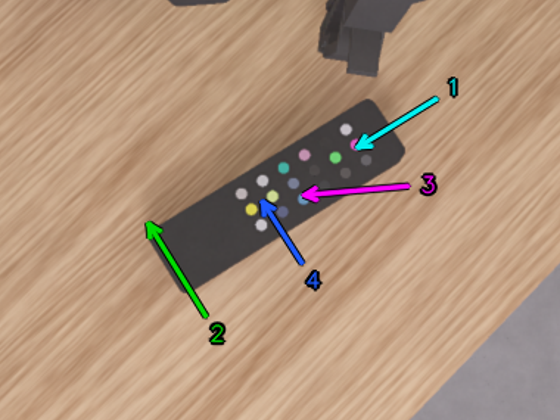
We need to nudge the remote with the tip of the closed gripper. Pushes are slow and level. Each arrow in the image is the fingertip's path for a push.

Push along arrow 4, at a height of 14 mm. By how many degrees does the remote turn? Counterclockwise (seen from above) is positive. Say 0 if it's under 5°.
-22
